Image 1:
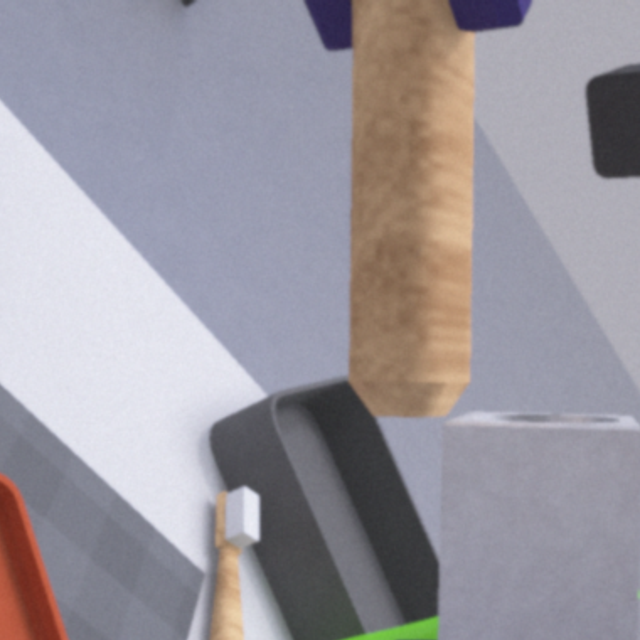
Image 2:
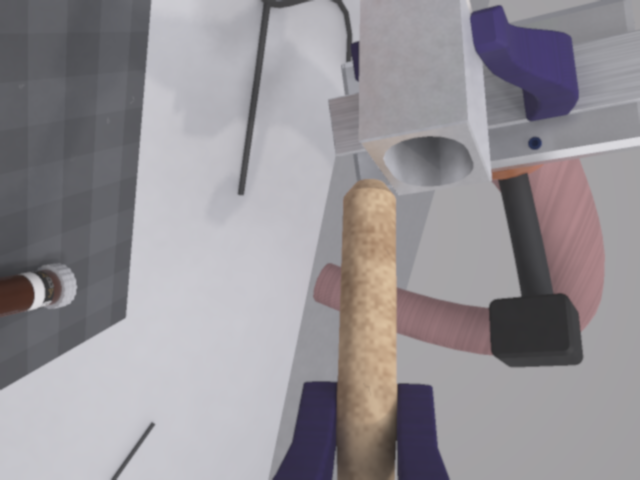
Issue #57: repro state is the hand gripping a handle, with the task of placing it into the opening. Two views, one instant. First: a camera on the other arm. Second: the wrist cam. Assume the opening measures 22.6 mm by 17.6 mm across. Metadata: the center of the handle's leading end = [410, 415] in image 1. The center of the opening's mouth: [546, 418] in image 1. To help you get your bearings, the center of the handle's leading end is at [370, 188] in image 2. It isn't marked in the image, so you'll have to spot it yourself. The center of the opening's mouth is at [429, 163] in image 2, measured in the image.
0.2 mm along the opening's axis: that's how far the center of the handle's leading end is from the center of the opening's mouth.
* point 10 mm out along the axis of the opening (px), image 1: [548, 336]
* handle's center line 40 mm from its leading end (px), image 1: [414, 74]
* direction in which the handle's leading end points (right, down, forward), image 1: [-0.01, 1.00, 0.01]
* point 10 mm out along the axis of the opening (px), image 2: [430, 206]
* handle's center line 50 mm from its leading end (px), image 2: [367, 412]
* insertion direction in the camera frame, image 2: [0.03, -0.93, 0.37]
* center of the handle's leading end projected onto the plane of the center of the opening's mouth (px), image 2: [370, 188]
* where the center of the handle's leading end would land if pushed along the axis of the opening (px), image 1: [410, 417]
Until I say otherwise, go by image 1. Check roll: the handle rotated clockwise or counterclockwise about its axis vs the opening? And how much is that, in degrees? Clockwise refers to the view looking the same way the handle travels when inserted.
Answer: clockwise, 17 degrees
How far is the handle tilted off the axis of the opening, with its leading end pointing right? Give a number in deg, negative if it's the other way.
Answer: 0
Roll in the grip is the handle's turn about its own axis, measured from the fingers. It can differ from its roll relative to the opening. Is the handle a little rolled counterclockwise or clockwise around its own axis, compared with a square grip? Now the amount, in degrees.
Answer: 0 degrees
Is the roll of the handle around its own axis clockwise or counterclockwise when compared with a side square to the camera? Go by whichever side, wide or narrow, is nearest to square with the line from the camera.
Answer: clockwise
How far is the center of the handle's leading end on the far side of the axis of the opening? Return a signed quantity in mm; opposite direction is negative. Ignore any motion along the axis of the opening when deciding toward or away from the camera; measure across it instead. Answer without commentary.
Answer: -5.3
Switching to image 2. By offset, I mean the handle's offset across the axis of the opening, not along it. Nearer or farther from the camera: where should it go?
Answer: nearer
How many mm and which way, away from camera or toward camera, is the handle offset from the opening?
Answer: 11.2 mm away from the camera.
